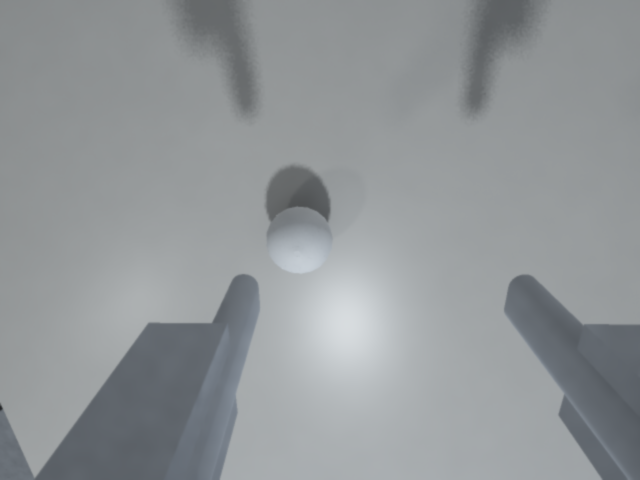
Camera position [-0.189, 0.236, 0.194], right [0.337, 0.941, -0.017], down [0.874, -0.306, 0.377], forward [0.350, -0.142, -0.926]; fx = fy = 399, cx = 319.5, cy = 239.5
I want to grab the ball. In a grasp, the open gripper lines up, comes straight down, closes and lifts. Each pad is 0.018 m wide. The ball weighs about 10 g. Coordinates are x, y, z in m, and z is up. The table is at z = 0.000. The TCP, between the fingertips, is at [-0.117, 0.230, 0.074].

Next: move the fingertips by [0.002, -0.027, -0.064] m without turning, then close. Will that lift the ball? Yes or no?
Yes

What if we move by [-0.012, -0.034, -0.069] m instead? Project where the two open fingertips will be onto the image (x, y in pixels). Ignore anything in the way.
[209, 225] and [375, 225]

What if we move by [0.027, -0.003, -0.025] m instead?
[287, 320] and [485, 320]

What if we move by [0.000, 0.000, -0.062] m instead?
[279, 232] and [452, 232]

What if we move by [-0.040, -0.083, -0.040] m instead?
[62, 227] and [255, 226]

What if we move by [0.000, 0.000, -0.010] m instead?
[264, 282] and [494, 282]

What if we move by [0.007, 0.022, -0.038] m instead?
[326, 250] and [522, 250]

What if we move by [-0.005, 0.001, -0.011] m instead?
[260, 269] and [493, 269]
